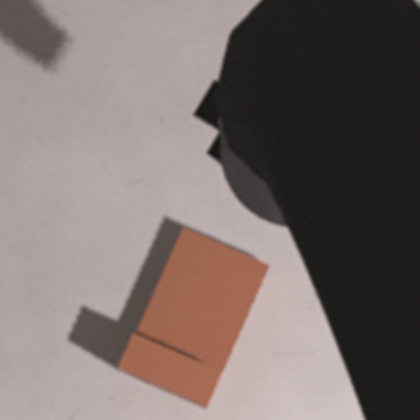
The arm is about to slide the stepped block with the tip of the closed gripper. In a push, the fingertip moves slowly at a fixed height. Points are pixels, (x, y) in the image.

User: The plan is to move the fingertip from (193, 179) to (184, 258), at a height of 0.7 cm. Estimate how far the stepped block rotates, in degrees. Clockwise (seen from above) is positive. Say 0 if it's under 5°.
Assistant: 0
